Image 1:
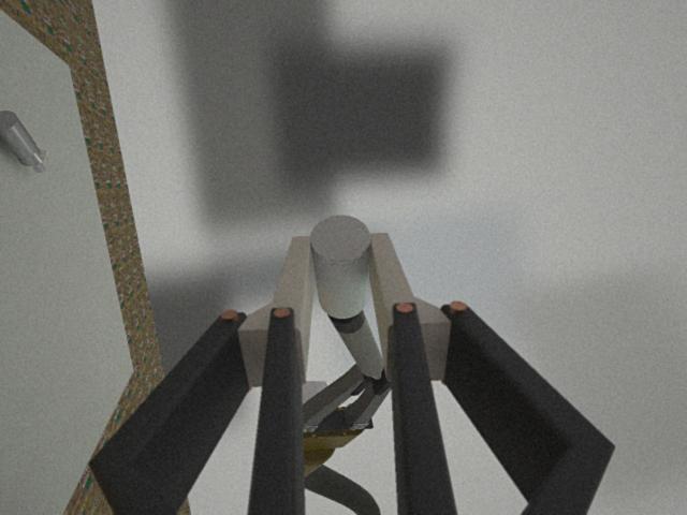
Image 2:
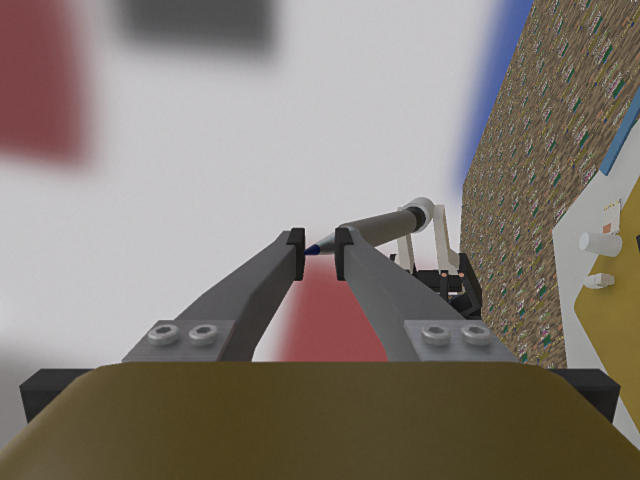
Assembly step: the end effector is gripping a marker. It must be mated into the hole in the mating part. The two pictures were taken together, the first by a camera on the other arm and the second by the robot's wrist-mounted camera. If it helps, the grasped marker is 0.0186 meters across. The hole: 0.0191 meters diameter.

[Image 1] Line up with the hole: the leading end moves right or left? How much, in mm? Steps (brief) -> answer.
Leading end at (343, 307), hole at (342, 297)
Gap along the axis ≈ 11.1 mm
Pushed straight in, it lands at (342, 296)
Its miss has a component of 0.0 px left
Scale that way ≈ 1.96 px/mm
Offset = 0.0 / 1.96 = 0.0 mm
Final answer: 0.0 mm
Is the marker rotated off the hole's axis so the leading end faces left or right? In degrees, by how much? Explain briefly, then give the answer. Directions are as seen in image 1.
Leading end at (343, 307)
50 mm back along its center line: (359, 341)
If it were straight, that would be at (344, 346)
The difference has a component of 15.5 px right
At about 1.56 px/mm, that's 15.5 / 1.56 = 9.9 mm
Its rear end leans asin(9.9 / 50) = 11° that way, so its leading end points left
Final answer: 11° left
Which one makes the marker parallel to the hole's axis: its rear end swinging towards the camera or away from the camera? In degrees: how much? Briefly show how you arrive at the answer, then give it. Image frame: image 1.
Leading end at (343, 307)
50 mm back along its center line: (359, 341)
If it were straight, that would be at (344, 346)
The difference has a component of 3.7 px away from the camera
At about 1.45 px/mm, that's 3.7 / 1.45 = 2.6 mm
Its rear end leans asin(2.6 / 50) = 3° that way, so its leading end points towards the camera
Final answer: 3° towards
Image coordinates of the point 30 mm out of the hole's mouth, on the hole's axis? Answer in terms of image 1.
(343, 323)
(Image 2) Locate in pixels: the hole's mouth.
(413, 218)
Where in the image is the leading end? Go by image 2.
(411, 220)
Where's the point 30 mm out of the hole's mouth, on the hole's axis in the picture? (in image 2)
(407, 224)
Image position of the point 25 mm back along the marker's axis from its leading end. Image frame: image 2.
(398, 224)
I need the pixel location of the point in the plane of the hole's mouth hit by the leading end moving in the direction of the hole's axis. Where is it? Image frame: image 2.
(413, 218)
